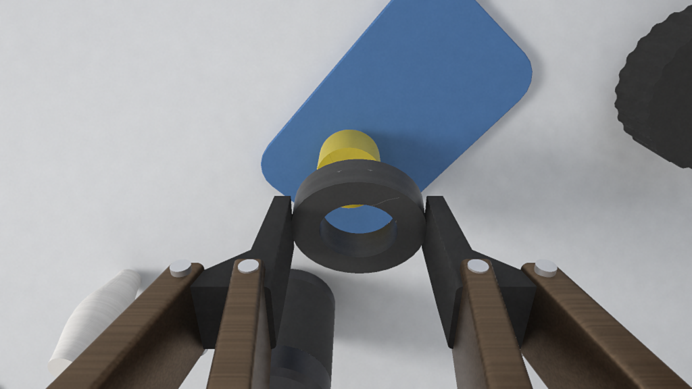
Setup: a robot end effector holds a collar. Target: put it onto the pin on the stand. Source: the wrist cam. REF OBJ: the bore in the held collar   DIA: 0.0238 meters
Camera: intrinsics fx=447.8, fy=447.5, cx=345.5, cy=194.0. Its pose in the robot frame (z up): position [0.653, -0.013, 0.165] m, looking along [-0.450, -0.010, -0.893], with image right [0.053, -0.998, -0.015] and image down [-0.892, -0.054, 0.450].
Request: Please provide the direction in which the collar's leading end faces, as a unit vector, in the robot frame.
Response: [0.29, 0.00, -0.96]
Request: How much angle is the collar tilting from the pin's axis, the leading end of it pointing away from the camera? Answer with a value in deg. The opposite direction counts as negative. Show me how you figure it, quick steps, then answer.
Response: If it were straight, the collar would be seen about 29° from end-on
It's seen about 45° from end-on
Its back end leans 45 - 29 = 16° away from the camera, so its leading end points toward the camera
Answer: -16
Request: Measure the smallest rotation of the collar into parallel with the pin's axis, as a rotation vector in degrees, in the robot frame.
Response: [0, 17, 0]
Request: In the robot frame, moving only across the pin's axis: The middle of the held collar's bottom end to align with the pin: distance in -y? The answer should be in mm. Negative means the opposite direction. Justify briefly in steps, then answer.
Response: Move right ≈ -3.2 mm, along [0.06, -1.00, 0.00]
Move away from the camera ≈ -3.1 mm, along [-1.00, -0.06, 0.00]
y: -3.2 × -1.0 + -3.1 × -0.06 = 3.4 mm
Answer: -3.4
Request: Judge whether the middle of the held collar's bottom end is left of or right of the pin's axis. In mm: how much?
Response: right, 3.2 mm
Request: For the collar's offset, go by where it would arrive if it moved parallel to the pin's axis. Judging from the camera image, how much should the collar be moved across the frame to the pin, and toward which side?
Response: 3.2 mm toward the left
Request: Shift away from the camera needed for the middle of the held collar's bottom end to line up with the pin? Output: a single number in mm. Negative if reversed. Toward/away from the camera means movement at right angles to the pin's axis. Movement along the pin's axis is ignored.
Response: -3.1
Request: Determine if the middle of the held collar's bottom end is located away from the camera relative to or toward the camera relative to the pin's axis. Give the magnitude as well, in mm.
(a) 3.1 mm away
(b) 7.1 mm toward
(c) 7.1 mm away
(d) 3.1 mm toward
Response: a
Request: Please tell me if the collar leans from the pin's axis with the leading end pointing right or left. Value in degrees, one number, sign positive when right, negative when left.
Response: +1
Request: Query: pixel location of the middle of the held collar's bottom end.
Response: [358, 208]
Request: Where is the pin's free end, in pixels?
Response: [349, 178]
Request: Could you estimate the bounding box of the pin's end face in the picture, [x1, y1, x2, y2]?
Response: [315, 147, 382, 208]
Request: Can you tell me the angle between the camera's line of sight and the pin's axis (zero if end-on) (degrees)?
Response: 25°
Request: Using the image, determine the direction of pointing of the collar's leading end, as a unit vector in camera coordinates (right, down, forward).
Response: [0.03, -0.69, 0.73]
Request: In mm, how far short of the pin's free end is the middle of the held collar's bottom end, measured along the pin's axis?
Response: 15.8 mm
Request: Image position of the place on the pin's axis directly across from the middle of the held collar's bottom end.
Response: [348, 199]
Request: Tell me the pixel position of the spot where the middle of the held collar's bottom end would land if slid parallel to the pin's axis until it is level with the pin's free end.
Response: [358, 186]
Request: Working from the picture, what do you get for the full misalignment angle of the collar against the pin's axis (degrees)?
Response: 17°
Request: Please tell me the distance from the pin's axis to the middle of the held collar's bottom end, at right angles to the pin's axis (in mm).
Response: 4.4 mm
